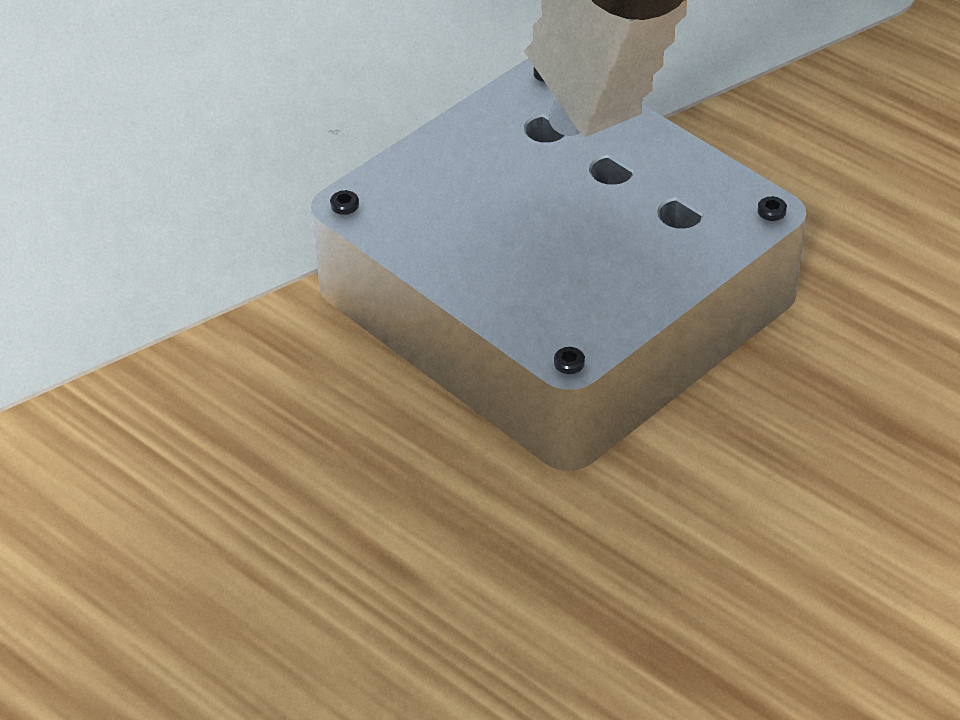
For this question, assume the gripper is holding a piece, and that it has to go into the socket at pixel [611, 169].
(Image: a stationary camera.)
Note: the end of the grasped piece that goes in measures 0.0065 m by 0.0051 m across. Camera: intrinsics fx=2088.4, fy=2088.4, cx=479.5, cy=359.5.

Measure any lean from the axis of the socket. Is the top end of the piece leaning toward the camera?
Yes
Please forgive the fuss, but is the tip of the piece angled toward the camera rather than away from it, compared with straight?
No
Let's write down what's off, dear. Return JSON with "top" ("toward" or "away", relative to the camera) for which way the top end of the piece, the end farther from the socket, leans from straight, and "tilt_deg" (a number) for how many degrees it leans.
{"top": "toward", "tilt_deg": 14.3}
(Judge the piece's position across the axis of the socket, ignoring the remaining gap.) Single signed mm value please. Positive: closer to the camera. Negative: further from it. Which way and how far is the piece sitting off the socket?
1.5
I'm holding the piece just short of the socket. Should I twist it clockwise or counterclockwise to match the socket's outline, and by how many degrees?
Counterclockwise, 11.9 degrees.
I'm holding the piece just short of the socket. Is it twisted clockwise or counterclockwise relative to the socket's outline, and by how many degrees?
Clockwise, 11.9 degrees.
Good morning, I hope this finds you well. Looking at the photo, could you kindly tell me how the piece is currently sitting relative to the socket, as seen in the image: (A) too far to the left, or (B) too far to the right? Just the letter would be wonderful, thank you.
A
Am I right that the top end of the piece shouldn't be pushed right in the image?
Yes
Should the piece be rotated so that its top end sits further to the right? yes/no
no
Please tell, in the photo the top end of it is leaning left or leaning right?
right
